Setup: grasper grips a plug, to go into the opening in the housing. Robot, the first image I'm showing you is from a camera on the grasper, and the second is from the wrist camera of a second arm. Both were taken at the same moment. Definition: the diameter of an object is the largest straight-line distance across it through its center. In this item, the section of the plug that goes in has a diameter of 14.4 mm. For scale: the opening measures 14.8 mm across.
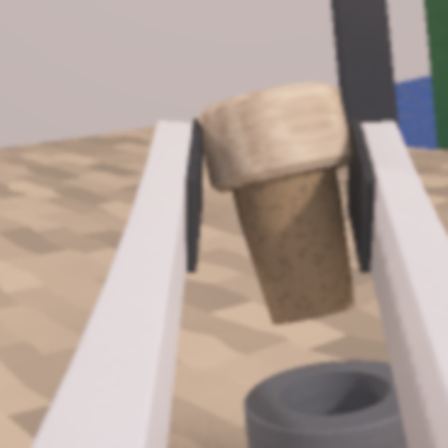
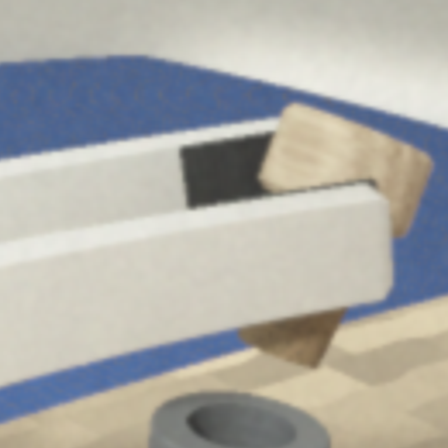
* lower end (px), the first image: (314, 315)
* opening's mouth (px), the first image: (334, 392)
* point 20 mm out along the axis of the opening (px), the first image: (322, 256)
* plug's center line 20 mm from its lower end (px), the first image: (283, 176)
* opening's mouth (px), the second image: (241, 426)
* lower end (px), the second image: (277, 351)
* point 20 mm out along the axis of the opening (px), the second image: (260, 283)
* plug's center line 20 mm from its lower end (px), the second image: (331, 209)
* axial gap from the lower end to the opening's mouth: 10 mm
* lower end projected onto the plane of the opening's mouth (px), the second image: (267, 421)
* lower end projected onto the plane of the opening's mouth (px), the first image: (320, 382)
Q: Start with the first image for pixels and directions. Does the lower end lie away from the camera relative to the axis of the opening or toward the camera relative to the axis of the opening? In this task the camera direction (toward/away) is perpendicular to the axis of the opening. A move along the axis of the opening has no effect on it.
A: away
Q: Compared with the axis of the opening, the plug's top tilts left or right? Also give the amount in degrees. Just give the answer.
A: left, 7°
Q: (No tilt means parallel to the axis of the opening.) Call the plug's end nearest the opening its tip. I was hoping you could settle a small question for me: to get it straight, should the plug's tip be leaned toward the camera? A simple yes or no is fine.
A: No
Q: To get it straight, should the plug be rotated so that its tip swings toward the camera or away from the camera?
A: Away from the camera
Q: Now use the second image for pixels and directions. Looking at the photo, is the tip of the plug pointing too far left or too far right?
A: It's pointing too far left.
